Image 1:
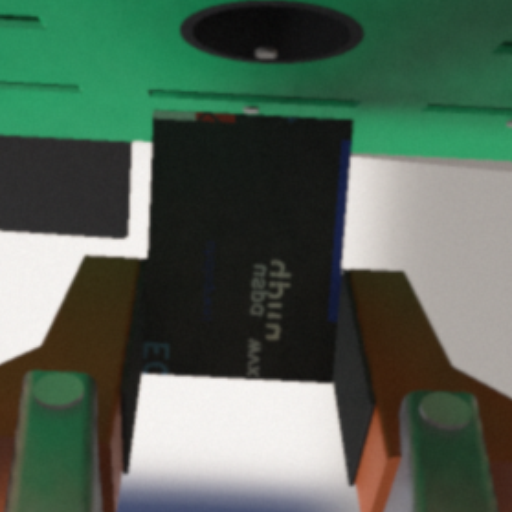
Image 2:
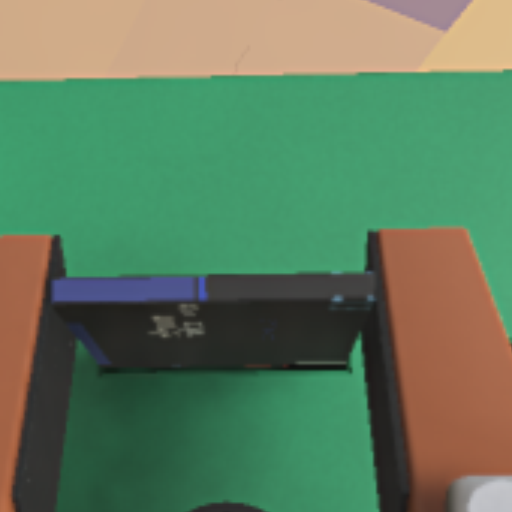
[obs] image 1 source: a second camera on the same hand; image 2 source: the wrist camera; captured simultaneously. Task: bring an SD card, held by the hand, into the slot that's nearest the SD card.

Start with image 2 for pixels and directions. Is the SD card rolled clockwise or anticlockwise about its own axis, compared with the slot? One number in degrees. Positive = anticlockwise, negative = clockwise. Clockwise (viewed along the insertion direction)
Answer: 0
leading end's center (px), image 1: x=252, y=115
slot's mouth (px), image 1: x=253, y=98
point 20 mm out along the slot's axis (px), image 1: x=243, y=267
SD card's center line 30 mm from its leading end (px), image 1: x=238, y=363
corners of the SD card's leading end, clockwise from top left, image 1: x=152, y=108, x=354, y=119, x=350, y=123, x=154, y=112
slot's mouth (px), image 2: x=224, y=358
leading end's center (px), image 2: x=223, y=355
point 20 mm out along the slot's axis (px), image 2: x=218, y=322
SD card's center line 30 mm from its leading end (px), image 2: x=213, y=293
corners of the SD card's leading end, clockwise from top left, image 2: x=102, y=347, x=345, y=343, x=345, y=364, x=101, y=368
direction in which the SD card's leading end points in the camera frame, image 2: [0.03, 0.25, 0.97]
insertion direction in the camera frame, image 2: [0.03, 0.25, 0.97]
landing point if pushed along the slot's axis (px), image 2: x=223, y=358
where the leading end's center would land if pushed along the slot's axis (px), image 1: x=253, y=98
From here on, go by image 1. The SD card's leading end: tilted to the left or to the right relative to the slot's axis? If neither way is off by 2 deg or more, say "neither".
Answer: neither
